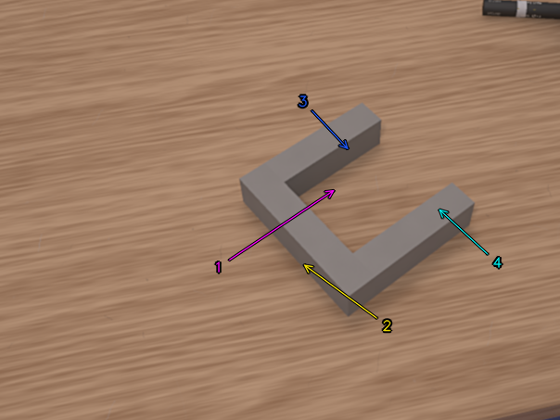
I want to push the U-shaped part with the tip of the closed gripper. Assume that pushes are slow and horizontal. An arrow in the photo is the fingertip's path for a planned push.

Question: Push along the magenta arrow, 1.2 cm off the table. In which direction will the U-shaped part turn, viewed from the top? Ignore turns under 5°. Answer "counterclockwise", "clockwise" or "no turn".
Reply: clockwise
